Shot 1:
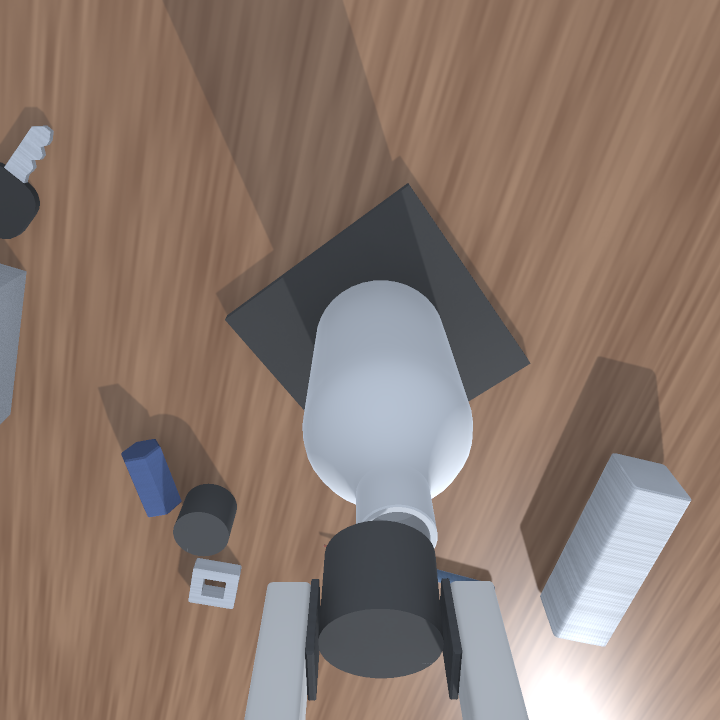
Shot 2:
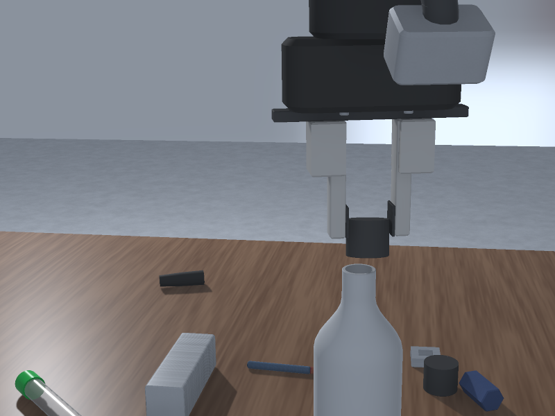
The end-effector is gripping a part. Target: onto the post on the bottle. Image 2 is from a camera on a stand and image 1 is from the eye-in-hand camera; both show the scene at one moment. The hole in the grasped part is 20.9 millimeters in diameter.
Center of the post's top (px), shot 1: x=396, y=539
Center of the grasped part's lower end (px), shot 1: x=379, y=556
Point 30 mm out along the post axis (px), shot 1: x=405, y=644
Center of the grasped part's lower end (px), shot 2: x=367, y=255
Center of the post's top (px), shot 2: x=358, y=269
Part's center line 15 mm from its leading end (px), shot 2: x=367, y=229
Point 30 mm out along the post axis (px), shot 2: x=359, y=218
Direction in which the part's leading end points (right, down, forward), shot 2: [0.01, 1.00, 0.06]
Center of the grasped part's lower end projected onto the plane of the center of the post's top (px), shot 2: x=367, y=270
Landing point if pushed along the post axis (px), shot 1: x=378, y=530
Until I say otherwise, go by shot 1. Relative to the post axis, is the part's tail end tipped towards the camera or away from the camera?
Away
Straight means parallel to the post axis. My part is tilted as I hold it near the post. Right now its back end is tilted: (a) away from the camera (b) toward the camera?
a
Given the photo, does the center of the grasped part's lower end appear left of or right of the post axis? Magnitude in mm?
4 mm left
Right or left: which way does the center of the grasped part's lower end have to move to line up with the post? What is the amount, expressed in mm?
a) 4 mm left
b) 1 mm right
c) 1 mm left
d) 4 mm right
d
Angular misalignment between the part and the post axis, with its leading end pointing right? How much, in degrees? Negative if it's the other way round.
2
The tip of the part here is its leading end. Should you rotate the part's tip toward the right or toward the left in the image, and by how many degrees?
Toward the left, 2°
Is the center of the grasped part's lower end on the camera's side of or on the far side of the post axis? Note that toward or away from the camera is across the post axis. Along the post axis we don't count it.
Camera's side
